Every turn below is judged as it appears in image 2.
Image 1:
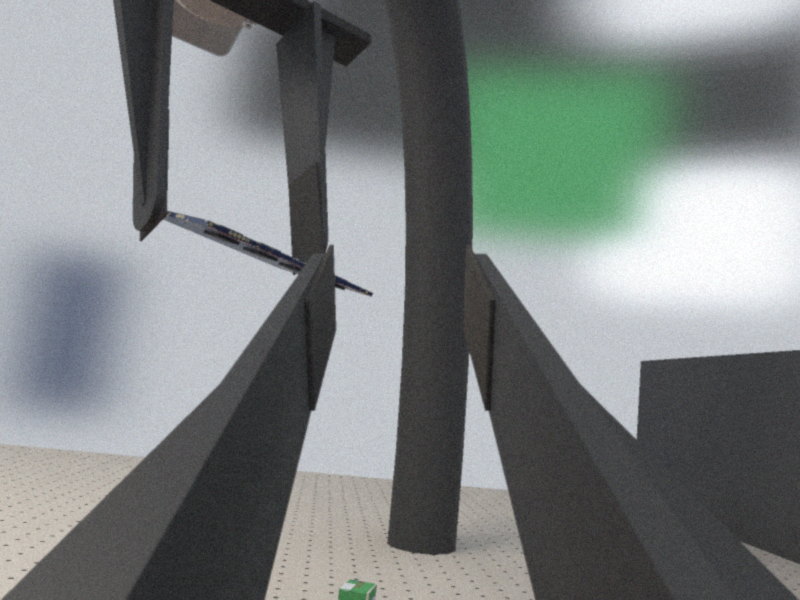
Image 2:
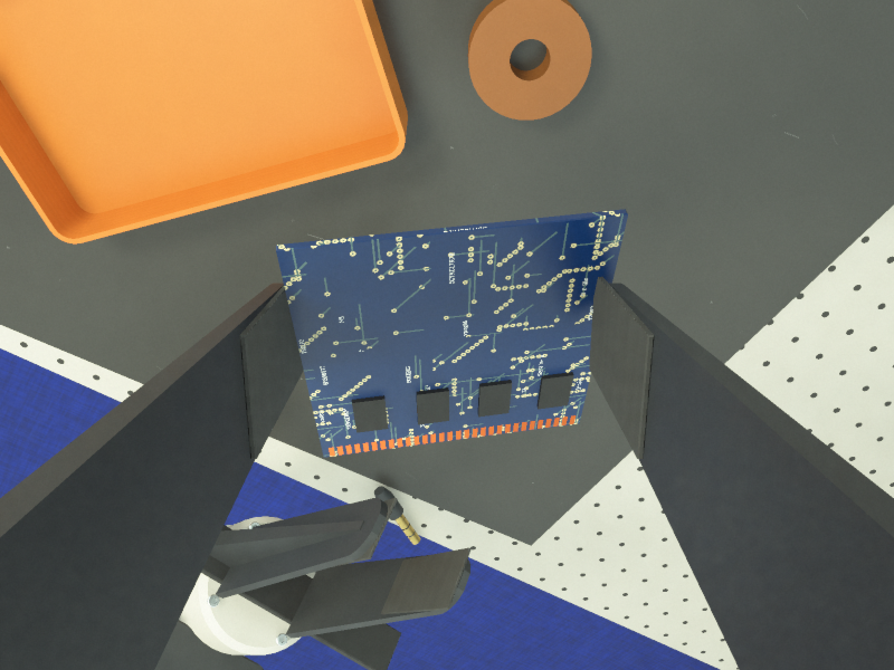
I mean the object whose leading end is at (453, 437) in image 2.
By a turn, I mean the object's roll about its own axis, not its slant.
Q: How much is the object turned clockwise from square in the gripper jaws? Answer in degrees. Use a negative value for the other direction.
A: -9
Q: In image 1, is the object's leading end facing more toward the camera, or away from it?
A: toward
